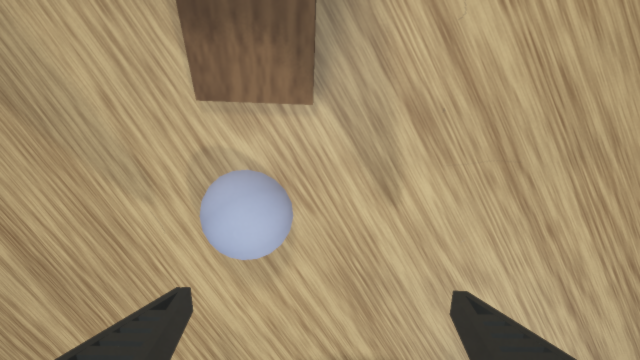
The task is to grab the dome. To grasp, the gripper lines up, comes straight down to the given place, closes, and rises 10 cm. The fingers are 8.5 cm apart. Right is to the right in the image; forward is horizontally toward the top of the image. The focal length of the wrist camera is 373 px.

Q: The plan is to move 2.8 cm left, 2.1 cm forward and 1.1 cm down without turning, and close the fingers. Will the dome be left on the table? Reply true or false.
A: true
